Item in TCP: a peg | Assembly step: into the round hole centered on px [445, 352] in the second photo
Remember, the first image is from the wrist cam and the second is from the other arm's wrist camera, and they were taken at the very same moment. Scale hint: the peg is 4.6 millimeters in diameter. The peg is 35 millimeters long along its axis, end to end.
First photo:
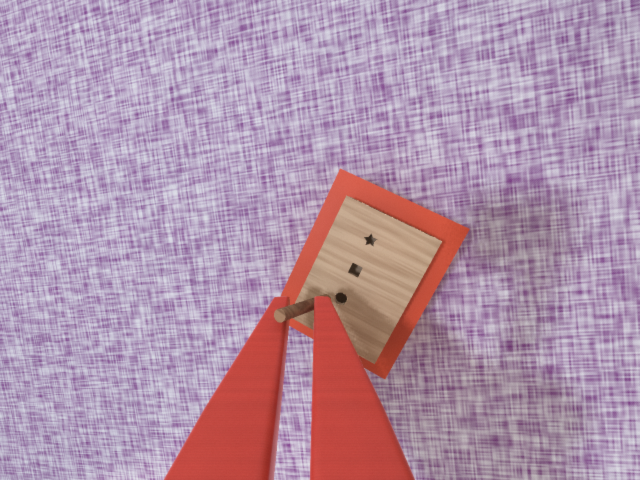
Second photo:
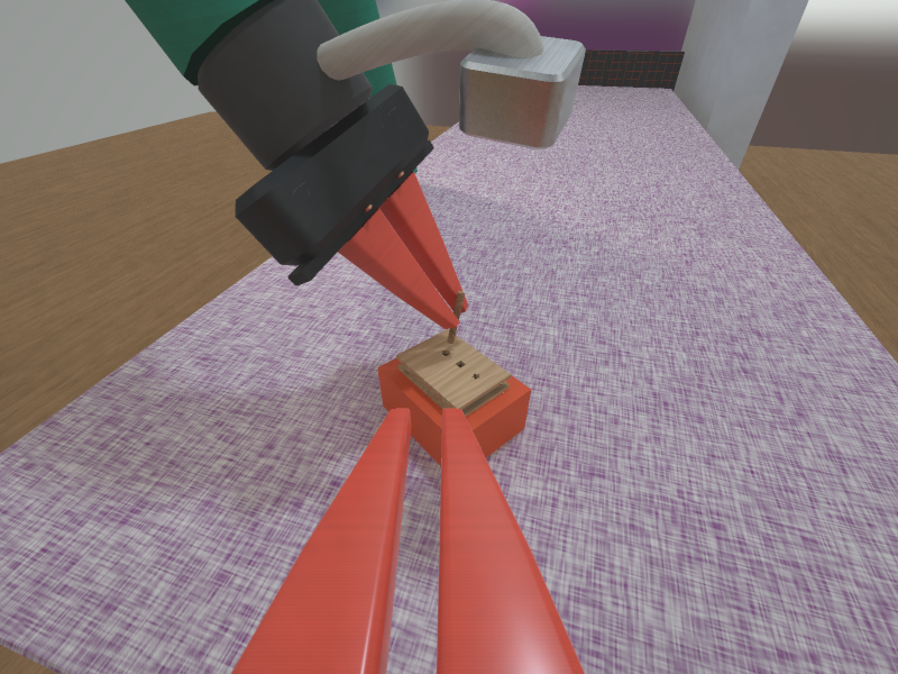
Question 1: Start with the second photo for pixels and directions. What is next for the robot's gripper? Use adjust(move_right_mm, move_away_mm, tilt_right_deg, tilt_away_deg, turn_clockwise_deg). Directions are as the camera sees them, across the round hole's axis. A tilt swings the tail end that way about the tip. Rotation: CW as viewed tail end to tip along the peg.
adjust(-3.1, -4.6, -11, -12, 0)
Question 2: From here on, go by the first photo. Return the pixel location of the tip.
(326, 299)
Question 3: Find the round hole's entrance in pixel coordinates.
(340, 298)
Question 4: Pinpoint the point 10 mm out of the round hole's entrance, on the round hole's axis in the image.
(337, 305)
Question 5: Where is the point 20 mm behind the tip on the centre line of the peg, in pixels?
(302, 307)
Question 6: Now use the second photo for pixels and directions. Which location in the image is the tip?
(450, 342)
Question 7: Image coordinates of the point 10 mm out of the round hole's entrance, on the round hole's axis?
(445, 340)
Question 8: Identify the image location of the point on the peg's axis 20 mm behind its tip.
(456, 314)
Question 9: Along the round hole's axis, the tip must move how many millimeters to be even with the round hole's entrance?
5.3 mm
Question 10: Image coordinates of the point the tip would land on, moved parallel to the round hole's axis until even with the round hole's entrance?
(450, 348)
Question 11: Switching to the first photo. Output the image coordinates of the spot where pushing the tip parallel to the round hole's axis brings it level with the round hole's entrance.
(328, 296)
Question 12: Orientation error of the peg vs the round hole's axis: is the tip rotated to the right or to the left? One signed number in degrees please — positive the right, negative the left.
+15
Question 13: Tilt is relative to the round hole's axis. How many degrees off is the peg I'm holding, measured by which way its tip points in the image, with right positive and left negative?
15°
